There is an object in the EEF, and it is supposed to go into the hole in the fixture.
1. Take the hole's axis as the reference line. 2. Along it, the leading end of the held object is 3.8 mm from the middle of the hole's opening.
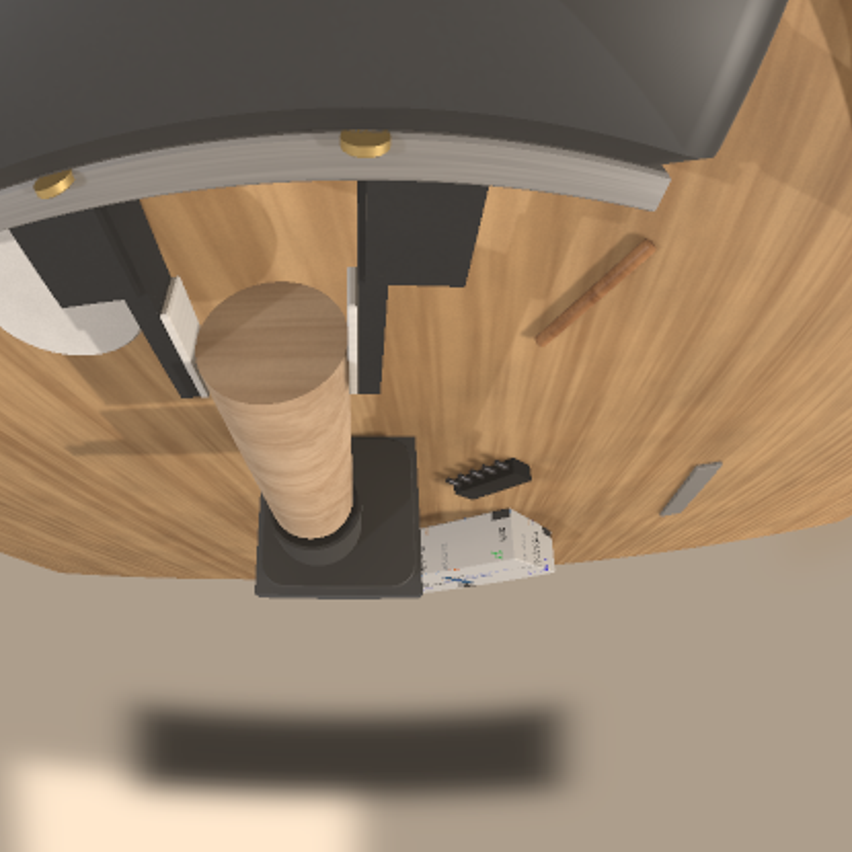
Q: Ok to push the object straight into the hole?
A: Yes. It's lined up and straight, so push it straight in.
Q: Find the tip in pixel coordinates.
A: [311, 498]
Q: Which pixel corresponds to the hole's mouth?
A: [312, 502]
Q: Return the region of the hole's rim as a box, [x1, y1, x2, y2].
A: [270, 463, 354, 543]
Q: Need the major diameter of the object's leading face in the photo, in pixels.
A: 81
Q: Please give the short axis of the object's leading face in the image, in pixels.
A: 76
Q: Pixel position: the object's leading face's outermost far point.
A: [301, 462]
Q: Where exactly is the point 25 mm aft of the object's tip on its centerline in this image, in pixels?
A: [304, 472]
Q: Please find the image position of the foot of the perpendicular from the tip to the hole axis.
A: [311, 498]
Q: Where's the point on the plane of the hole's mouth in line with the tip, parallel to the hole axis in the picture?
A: [312, 502]
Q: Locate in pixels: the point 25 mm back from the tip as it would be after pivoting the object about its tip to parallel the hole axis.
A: [304, 472]
